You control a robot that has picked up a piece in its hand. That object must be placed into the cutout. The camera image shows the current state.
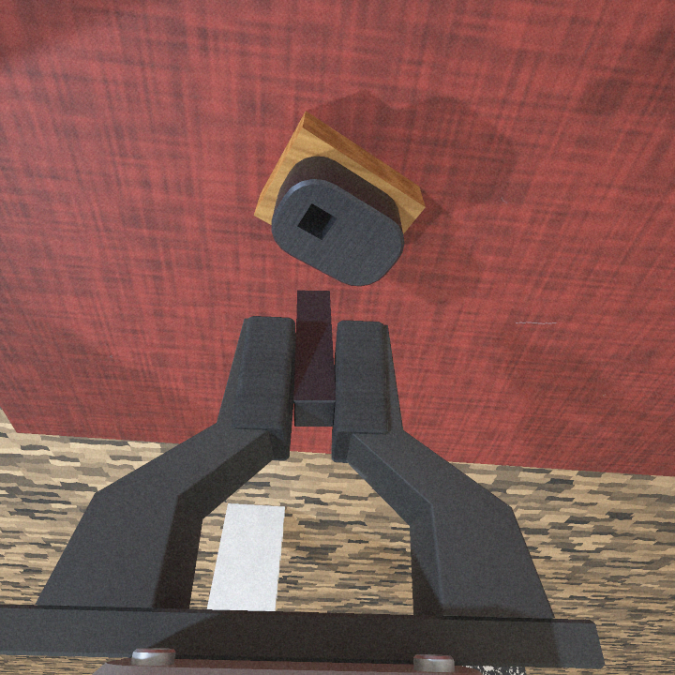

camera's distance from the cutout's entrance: 14.7 cm
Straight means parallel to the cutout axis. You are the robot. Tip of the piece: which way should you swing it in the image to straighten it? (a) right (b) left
a
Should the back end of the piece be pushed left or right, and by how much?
Left, 3°
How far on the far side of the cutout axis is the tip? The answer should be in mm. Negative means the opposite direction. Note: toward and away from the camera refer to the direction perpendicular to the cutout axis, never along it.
3
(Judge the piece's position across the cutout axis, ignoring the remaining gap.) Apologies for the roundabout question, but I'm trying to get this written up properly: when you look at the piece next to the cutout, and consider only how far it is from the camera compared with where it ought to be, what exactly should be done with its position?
Move it closer to the camera
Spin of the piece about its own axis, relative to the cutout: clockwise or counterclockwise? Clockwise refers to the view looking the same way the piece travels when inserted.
counterclockwise
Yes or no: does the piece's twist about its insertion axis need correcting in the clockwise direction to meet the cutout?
Yes
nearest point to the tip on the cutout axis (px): (310,294)
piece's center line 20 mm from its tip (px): (313,357)
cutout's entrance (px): (317,222)
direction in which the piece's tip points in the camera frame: [-0.05, -0.67, 0.74]
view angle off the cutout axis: 28°
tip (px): (313,302)
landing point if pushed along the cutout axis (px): (318,229)
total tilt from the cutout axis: 3°
